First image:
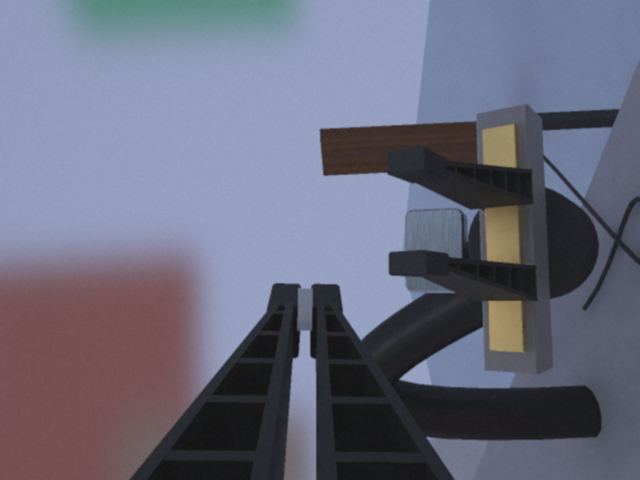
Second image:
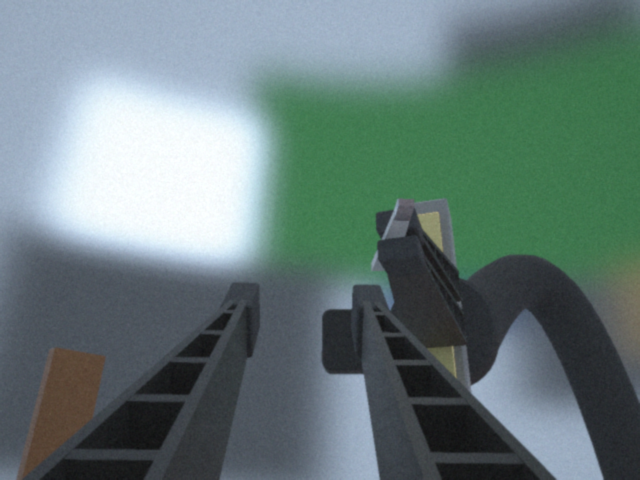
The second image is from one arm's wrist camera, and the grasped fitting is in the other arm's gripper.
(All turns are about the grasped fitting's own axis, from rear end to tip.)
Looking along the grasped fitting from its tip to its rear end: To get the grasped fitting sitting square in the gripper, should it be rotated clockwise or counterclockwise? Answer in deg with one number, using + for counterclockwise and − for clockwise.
0
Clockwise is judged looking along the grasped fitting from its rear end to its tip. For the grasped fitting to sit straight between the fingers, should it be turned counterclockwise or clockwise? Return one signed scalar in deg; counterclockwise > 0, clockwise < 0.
0
